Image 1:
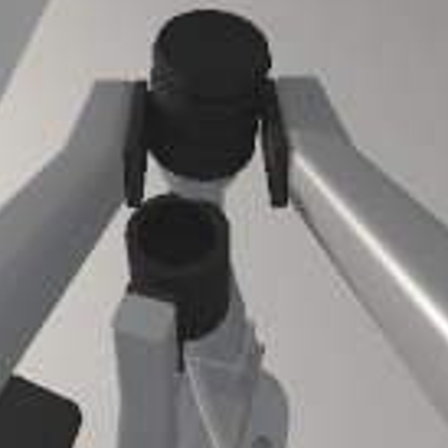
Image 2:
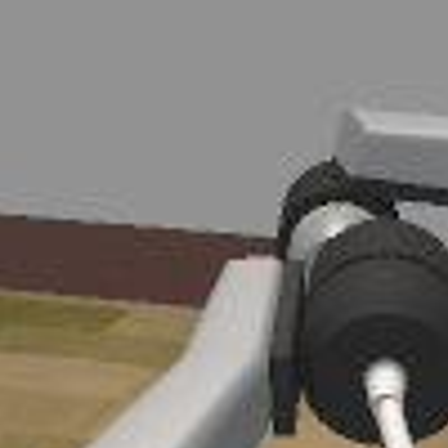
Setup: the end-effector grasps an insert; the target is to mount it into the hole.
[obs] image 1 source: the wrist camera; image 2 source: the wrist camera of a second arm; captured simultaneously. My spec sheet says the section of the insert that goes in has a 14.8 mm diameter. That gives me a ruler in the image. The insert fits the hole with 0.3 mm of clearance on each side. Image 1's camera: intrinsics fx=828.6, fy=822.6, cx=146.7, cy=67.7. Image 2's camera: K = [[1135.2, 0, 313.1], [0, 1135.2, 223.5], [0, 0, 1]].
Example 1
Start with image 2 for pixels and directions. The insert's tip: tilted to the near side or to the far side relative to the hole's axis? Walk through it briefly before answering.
Tip at [339, 273]
30 mm back along its center line: [339, 216]
If it were straight, that would be at [344, 199]
The difference has a component of 16.9 px to the far side
At about 5.72 px/mm, that's 16.9 / 5.72 = 3.0 mm
Its back end leans asin(3.0 / 30) = 6° that way, so its tip points to the near side
Answer: near side

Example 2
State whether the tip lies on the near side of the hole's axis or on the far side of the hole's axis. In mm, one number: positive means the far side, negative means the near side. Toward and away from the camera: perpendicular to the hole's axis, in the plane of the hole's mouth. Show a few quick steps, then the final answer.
Image 2: tip at [339, 273], hole at [383, 288]
Image 1: tip at [196, 177], hole at [177, 232]
Let g be the gap along the axis, d the offset away from image 2's camera, and s the offset to the right in image 2
s ≈ -6.0 mm
In image 2 it looks 2.2 mm out along the axis: 0.41 g - 0.91 d - 0.04 s = 2.2
In image 1 it looks 9.8 mm out along the axis: 0.6 g - 0.24 d - 0.76 s = 9.8
Solving: g = 9.6 mm, d = 2.2 mm
Answer: 2.2

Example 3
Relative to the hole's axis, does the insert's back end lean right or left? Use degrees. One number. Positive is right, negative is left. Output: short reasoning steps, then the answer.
Tip at [339, 273]
30 mm back along its center line: [339, 216]
If it were straight, that would be at [344, 199]
The difference has a component of 4.3 px left
At about 6.1 px/mm, that's 4.3 / 6.1 = 0.7 mm
Its back end leans asin(0.7 / 30) = 1° that way, so its tip points right
Answer: -1
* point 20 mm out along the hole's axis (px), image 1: [173, 161]
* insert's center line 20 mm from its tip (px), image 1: [205, 100]
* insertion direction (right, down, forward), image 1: [0.06, 0.74, 0.67]
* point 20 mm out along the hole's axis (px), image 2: [382, 232]
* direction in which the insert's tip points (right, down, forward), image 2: [-0.02, 0.27, -0.96]
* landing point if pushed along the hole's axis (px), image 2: [337, 303]
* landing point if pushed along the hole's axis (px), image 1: [197, 210]

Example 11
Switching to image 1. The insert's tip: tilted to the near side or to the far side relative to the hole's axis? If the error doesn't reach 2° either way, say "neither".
neither
